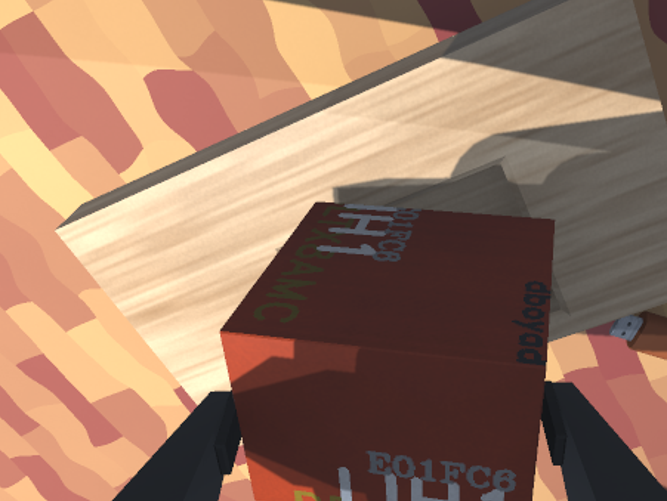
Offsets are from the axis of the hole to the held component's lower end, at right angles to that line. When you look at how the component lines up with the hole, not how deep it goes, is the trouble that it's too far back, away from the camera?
No
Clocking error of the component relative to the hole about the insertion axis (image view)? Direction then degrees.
CW 23.5 deg
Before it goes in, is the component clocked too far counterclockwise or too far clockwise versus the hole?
clockwise
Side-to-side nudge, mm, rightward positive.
-1.4 mm
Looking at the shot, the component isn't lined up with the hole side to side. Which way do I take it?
Left
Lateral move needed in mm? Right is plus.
-1.4 mm
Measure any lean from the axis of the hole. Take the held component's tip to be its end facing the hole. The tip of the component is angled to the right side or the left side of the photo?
It is angled to the right side.
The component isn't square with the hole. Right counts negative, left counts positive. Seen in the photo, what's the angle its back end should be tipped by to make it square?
-9.8°
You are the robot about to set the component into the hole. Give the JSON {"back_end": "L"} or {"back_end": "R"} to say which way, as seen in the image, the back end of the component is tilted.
{"back_end": "L"}
